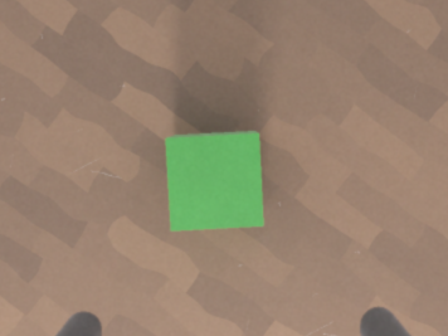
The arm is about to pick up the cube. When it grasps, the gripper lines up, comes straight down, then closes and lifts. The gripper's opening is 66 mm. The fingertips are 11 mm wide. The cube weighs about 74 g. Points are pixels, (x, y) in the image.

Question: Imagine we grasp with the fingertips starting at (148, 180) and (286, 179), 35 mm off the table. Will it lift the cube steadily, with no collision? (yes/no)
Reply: yes
